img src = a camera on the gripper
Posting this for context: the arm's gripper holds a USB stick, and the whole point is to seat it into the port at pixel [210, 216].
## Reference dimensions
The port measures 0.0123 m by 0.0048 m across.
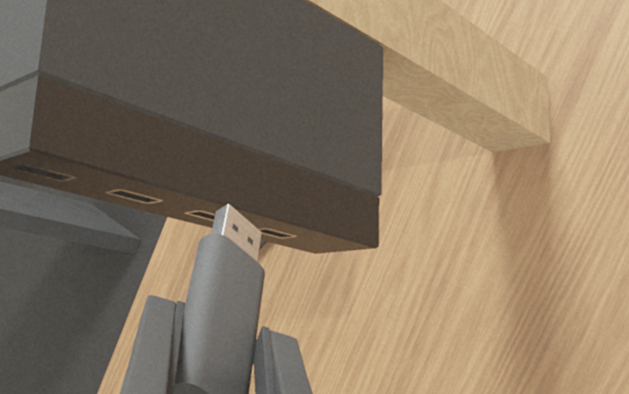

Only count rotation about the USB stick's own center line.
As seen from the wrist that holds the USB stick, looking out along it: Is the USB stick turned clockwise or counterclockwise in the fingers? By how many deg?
Clockwise, 29.9°
